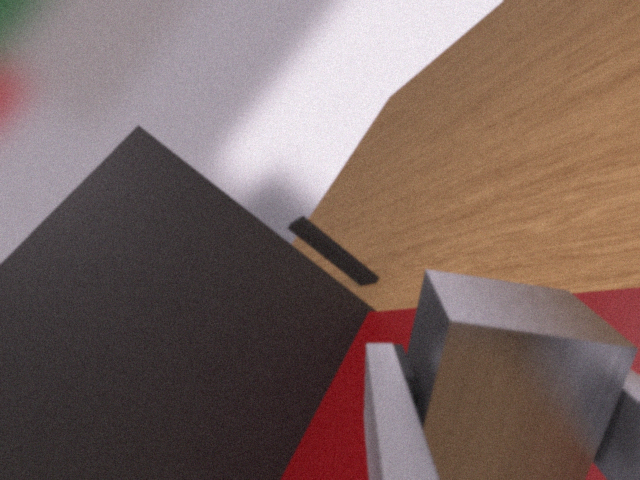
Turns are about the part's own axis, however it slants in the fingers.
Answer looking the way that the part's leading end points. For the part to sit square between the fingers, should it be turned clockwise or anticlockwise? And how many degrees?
anticlockwise, 8 deg
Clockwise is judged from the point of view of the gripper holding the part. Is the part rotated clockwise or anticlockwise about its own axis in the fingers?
clockwise
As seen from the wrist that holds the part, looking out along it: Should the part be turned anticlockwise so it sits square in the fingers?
yes
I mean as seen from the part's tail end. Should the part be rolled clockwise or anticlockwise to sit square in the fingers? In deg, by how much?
anticlockwise, 8 deg
